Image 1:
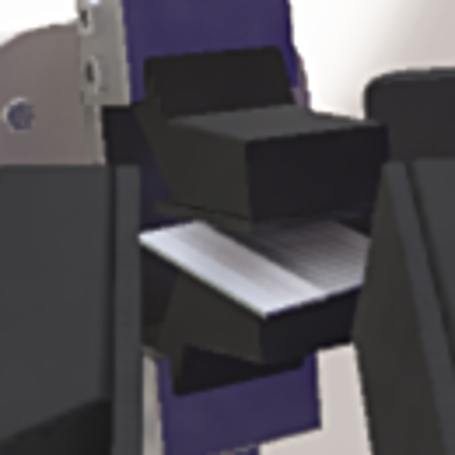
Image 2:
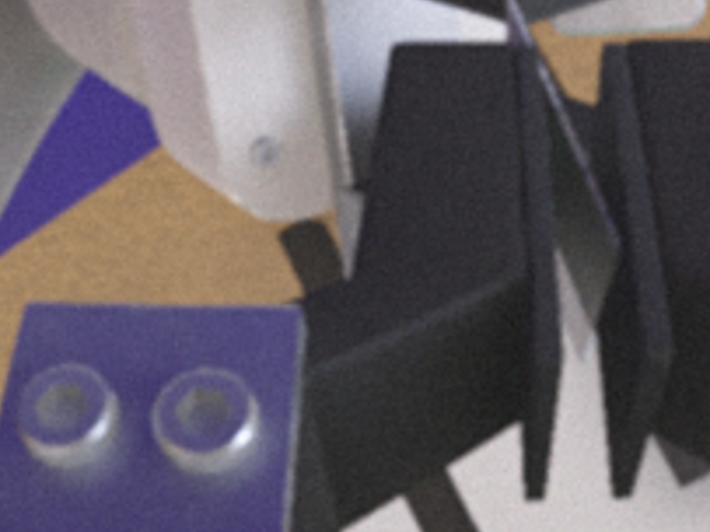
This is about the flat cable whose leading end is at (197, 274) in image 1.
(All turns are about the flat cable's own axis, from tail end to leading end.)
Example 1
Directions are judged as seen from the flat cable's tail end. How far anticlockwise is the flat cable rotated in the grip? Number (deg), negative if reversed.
+18

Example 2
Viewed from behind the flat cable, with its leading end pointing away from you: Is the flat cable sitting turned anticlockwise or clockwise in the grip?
Anticlockwise

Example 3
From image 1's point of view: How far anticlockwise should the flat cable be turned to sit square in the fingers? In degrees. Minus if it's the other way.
+18

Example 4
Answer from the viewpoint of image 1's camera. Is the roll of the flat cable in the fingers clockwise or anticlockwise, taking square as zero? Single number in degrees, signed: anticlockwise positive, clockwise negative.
-18
